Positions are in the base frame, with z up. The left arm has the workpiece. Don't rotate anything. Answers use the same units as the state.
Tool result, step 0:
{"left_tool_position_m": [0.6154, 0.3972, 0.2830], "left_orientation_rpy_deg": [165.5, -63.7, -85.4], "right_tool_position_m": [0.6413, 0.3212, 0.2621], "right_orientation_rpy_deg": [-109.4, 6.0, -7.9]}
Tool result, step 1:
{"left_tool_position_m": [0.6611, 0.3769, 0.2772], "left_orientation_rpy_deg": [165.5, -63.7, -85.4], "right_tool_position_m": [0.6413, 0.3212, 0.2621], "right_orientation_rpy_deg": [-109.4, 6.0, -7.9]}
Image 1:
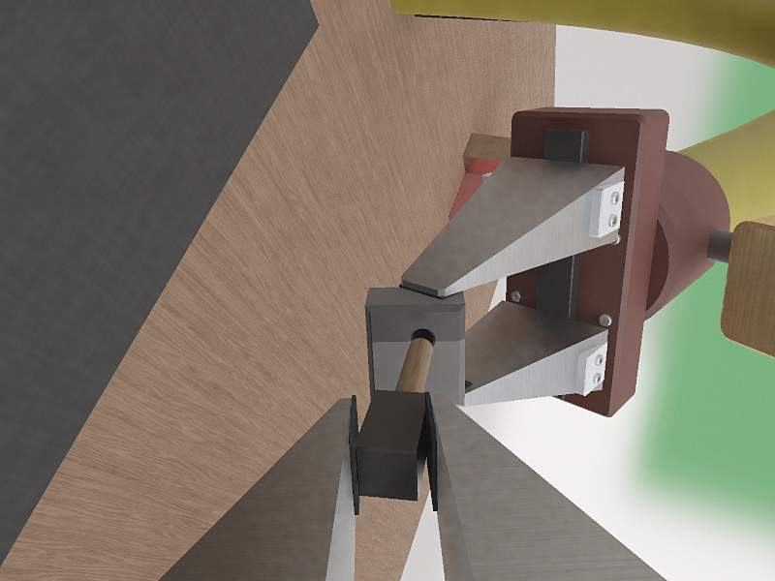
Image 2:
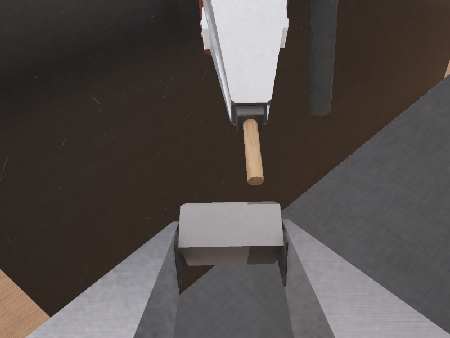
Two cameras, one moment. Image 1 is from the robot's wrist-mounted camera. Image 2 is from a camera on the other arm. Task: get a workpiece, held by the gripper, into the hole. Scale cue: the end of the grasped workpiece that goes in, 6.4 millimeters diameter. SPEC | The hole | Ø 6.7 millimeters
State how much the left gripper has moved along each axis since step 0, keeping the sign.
[0.0457, -0.0203, -0.0058]
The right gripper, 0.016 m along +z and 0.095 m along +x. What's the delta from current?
[0.0950, 0.0000, 0.0160]
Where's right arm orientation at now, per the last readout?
[-109.4, 6.0, -7.9]
